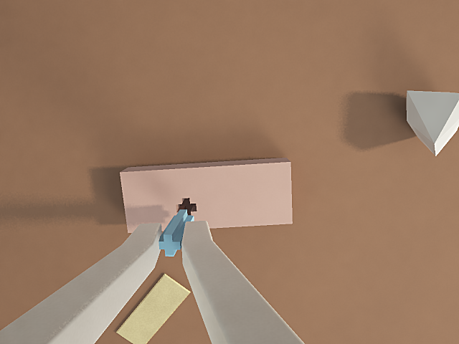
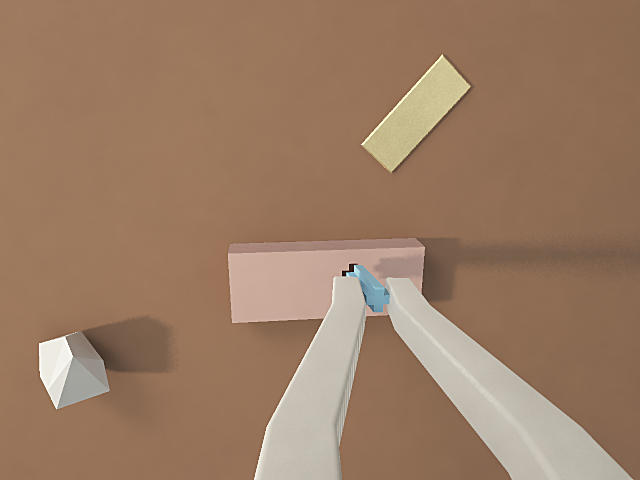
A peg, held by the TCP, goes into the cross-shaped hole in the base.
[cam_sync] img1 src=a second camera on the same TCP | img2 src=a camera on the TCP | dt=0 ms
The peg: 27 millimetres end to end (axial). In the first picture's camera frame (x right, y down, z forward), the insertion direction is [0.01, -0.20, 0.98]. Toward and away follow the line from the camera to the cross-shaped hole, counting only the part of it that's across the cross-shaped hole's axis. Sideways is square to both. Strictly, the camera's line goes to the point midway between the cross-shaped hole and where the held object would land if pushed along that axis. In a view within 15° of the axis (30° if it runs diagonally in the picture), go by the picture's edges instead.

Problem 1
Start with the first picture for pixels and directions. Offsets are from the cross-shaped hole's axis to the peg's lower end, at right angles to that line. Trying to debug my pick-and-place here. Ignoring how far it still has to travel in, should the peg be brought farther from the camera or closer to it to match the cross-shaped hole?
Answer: Closer

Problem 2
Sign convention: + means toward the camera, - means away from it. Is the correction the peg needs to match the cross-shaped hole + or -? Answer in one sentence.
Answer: The correction is +.

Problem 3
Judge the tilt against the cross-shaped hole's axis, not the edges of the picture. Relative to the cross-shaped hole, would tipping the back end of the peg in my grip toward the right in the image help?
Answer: Yes

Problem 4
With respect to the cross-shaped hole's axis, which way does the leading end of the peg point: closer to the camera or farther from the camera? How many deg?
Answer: 5 degrees closer

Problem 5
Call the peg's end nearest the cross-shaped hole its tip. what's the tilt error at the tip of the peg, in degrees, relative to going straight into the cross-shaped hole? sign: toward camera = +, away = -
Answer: +5°
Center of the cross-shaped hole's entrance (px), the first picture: (186, 208)
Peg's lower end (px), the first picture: (184, 218)
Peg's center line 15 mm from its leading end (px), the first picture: (176, 232)
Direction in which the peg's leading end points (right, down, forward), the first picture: [0.10, -0.26, 0.96]
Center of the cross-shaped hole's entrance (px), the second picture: (353, 274)
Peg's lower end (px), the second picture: (357, 275)
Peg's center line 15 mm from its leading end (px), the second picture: (368, 288)
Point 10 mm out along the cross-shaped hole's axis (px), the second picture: (358, 283)
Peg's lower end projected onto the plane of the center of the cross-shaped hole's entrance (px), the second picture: (353, 268)
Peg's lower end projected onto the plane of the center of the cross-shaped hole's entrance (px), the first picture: (186, 213)
